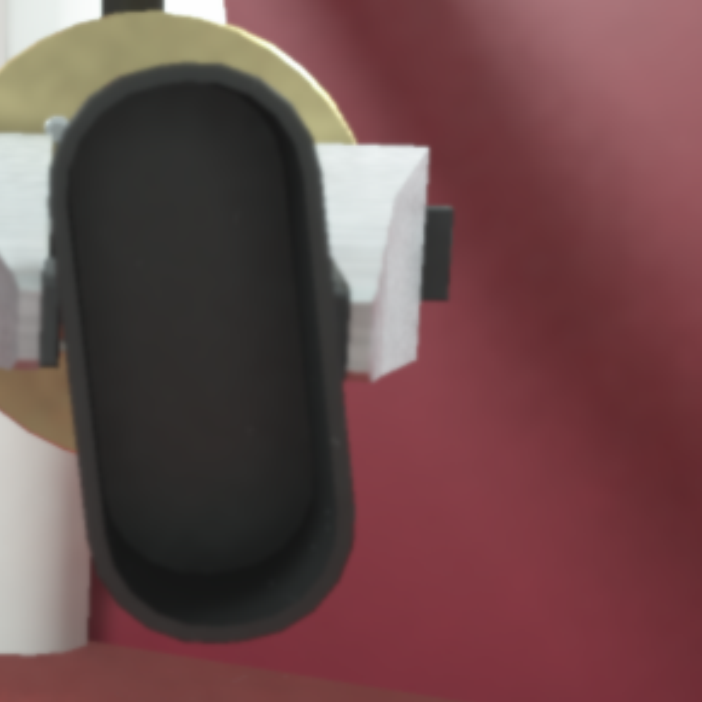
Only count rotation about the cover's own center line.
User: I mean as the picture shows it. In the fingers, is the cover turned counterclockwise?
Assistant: yes
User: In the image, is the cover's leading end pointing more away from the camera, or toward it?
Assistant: toward
